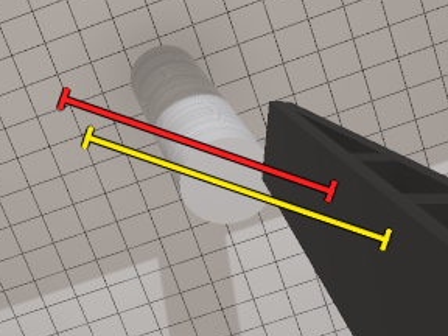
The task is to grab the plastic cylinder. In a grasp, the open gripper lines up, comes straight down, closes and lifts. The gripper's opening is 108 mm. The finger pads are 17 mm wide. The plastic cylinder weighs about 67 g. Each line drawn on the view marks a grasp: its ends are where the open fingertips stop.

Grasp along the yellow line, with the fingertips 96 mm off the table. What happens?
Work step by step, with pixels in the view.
Open fingertips: [87, 137] and [385, 239]
Way in: clear.
Between the pads: nothing. They close 4 mm short of it.
Answer: The fingers miss it, and close on air.
